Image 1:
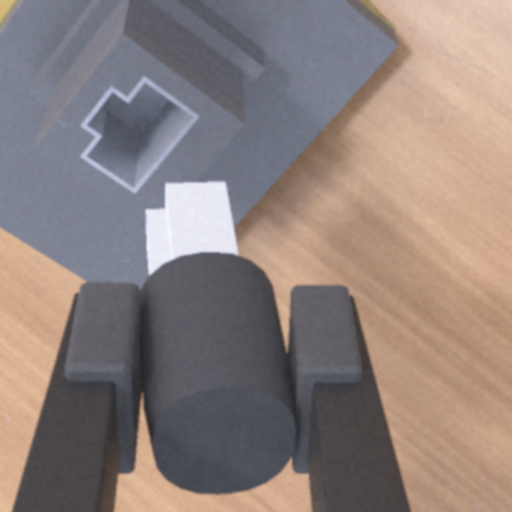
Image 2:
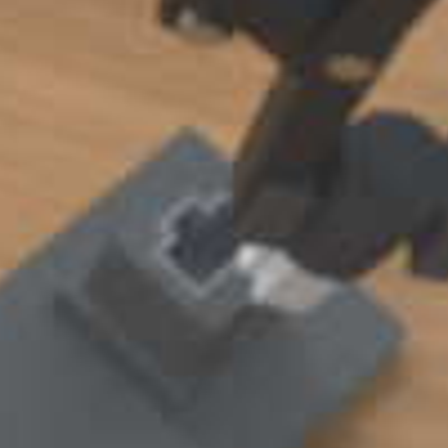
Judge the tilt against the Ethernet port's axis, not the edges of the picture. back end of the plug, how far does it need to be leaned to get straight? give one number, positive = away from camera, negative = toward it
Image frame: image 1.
-4°
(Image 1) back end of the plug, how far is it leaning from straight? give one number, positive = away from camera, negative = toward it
+4°
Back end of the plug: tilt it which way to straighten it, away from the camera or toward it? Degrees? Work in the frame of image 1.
Toward the camera, 4°
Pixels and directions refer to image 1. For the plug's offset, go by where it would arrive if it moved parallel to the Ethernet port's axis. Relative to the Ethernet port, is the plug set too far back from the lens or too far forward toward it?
Too far back from the lens, 5.4 mm.
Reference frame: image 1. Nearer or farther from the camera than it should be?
farther
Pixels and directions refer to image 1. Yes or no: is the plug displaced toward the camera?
No
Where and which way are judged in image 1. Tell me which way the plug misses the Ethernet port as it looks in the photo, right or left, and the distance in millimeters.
Right, 7.2 millimeters
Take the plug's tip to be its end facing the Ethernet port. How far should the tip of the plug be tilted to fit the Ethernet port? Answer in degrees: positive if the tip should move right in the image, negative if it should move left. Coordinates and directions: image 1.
+6°
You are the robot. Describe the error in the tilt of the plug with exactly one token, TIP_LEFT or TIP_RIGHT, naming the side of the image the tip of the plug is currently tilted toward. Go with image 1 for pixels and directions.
TIP_LEFT
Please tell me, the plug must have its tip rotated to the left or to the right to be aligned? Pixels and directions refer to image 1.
To the right.
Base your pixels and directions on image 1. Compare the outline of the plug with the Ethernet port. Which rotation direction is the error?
Counterclockwise
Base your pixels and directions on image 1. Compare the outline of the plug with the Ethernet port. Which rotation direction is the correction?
Clockwise
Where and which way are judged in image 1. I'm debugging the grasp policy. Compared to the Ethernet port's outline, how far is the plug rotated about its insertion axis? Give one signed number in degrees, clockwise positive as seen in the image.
-37°
